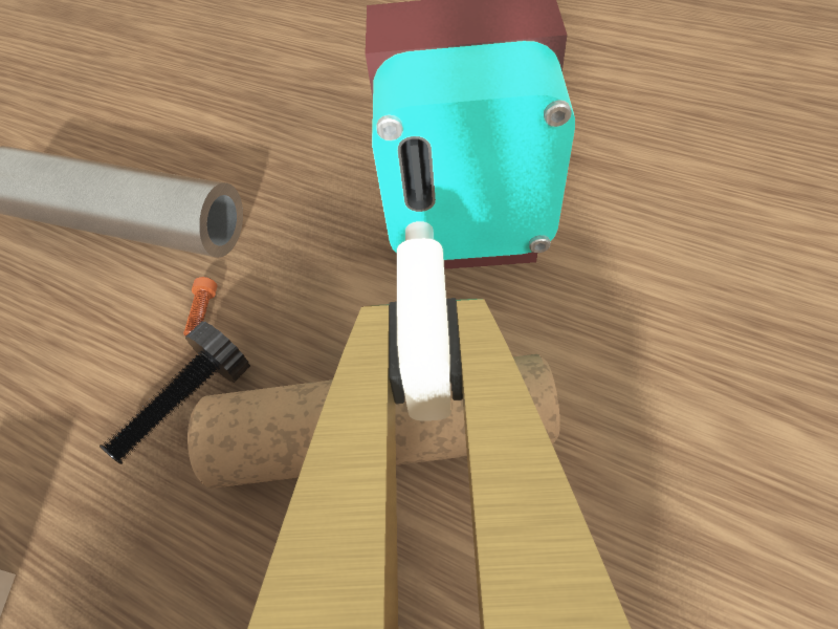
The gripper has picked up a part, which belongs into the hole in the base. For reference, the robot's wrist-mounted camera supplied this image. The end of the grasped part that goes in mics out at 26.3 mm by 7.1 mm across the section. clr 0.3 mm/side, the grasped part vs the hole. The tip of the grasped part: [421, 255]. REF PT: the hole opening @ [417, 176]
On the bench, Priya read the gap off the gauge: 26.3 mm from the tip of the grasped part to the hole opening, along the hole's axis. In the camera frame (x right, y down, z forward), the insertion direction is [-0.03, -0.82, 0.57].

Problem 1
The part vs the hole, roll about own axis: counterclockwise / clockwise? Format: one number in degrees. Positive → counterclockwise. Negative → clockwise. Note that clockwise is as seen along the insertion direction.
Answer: -1
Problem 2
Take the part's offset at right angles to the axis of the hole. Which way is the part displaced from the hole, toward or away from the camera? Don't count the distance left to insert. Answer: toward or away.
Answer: away
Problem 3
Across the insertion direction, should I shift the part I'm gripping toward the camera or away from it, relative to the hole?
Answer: I should shift it toward the camera.
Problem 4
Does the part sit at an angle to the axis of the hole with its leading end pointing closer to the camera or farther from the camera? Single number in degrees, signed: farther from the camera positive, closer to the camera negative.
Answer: 1
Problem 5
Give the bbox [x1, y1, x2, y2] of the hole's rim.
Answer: [400, 138, 432, 209]
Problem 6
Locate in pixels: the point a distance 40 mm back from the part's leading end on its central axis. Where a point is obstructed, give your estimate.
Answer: [427, 387]
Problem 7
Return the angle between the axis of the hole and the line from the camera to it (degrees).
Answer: 42°
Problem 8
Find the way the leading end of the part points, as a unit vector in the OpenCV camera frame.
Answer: [-0.03, -0.81, 0.58]
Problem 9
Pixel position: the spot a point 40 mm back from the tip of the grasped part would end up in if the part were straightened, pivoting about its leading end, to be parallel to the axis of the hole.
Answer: [427, 389]
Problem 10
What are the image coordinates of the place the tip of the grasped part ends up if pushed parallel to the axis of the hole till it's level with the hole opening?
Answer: [418, 186]
